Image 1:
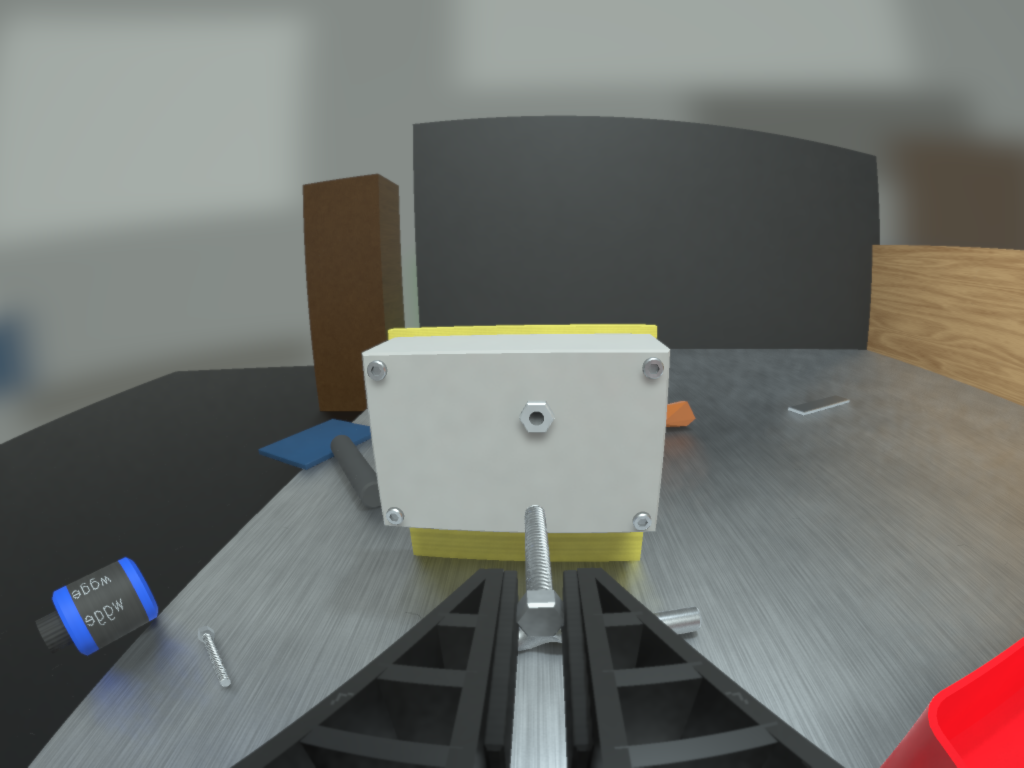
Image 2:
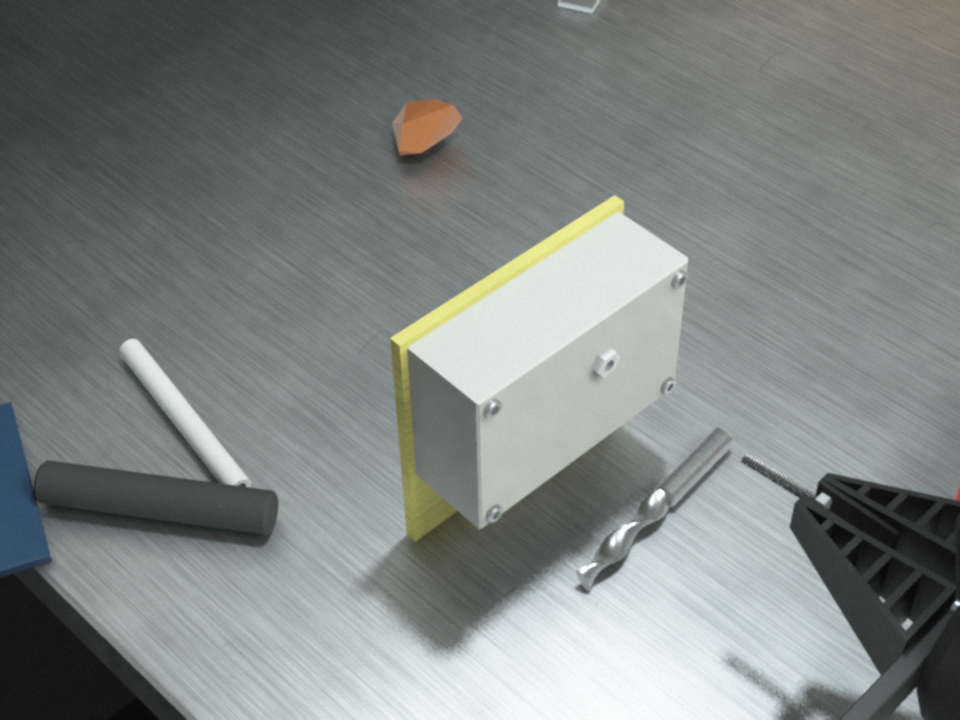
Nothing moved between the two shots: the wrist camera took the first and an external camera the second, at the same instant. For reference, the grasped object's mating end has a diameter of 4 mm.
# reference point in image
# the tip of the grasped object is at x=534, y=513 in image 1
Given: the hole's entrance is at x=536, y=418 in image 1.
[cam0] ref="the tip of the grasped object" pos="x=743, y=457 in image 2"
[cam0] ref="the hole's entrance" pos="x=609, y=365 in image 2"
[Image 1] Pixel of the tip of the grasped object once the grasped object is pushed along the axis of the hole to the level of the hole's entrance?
x=544, y=418
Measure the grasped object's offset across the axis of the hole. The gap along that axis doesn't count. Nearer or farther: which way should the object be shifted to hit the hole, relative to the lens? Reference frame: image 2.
Nearer
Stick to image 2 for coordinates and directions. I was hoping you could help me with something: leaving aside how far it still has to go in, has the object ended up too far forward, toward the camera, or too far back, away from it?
back
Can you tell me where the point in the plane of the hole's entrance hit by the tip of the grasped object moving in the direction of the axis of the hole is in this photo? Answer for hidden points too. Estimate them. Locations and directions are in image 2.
x=614, y=362
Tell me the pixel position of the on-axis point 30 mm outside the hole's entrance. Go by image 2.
x=675, y=414
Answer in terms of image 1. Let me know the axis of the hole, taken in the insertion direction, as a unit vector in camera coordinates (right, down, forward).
[0.09, -0.25, 0.96]
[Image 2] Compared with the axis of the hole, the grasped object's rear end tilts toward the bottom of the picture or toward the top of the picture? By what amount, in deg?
5° up
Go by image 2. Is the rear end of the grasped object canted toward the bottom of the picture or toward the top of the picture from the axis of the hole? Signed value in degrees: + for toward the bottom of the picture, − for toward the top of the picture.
-5
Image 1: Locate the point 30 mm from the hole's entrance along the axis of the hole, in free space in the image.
x=531, y=457
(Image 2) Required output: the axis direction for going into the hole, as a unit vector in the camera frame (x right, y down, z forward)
[-0.67, -0.53, 0.52]
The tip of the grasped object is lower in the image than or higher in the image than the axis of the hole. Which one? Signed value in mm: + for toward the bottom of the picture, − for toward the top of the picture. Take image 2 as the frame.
-1.8
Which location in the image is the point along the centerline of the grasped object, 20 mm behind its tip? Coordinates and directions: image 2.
x=796, y=489
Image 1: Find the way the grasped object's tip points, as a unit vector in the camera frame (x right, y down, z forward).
[0.02, -0.22, 0.98]
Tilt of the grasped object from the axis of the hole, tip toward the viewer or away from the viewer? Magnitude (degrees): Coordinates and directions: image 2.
1° toward
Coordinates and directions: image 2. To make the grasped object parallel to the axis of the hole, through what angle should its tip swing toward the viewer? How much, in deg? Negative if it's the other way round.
-1
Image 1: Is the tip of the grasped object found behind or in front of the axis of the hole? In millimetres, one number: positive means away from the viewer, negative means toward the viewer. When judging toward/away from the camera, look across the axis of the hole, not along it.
-0.3
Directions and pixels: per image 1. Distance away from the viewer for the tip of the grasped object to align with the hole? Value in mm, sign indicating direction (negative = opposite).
+0.3
